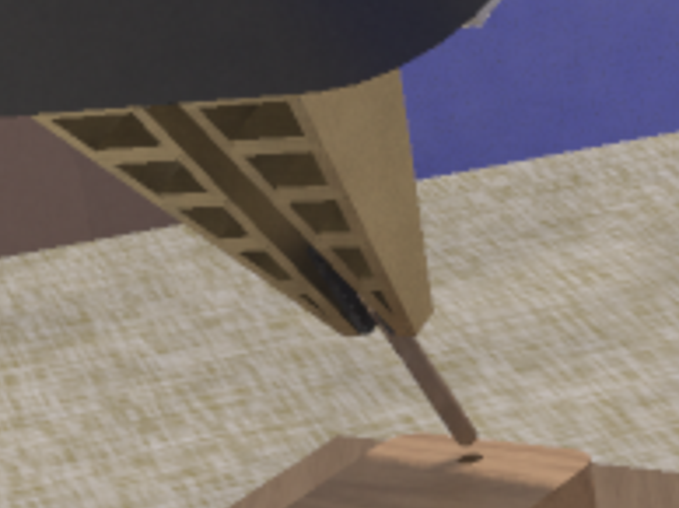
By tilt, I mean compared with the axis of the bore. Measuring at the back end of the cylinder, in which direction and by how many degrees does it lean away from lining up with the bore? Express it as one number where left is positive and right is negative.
+22°
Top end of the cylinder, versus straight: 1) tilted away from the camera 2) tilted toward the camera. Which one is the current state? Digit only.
2
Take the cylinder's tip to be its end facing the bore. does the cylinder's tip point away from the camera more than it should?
yes
